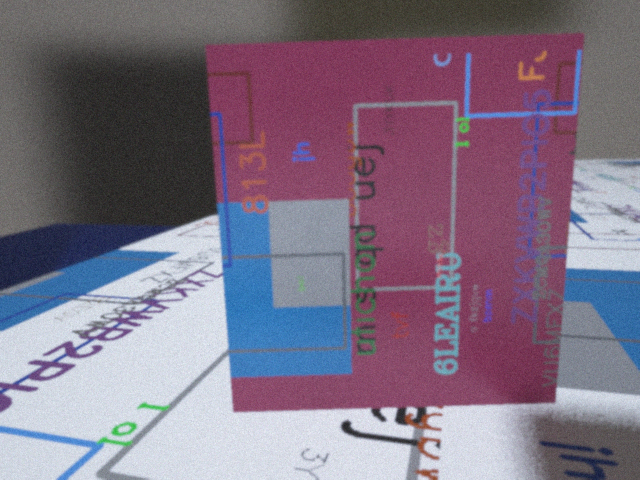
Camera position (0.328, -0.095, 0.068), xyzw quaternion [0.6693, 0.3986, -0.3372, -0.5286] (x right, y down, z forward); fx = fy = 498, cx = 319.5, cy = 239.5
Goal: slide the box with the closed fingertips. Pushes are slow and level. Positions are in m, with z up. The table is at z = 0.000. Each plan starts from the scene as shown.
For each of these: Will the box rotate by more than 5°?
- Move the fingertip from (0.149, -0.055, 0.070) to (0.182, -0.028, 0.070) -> No
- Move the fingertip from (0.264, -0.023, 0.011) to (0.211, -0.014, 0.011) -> No
